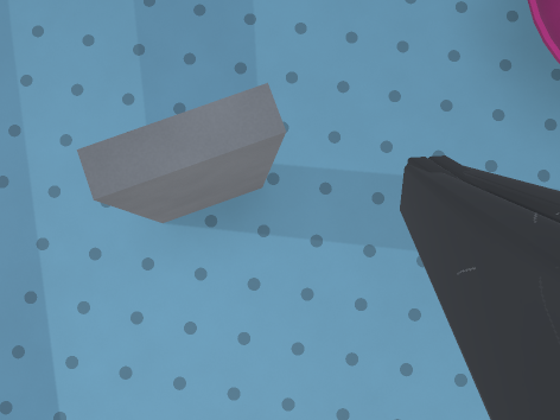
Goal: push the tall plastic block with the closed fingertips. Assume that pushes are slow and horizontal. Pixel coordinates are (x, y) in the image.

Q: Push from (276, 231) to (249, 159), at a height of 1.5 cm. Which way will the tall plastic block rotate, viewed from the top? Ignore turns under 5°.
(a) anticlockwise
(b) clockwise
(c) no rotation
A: a

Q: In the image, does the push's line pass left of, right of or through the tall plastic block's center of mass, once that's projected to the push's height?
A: Right of it

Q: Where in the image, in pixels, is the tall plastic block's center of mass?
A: (199, 174)
